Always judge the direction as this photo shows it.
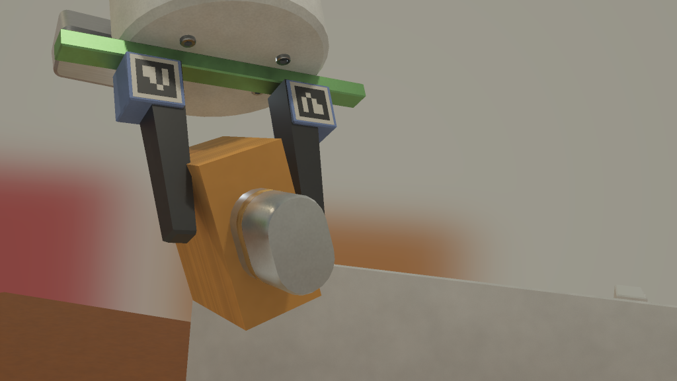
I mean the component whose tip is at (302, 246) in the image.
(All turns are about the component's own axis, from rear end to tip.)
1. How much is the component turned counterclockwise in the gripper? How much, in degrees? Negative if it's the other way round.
22.6

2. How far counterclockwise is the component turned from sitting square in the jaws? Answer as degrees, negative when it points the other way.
22.6
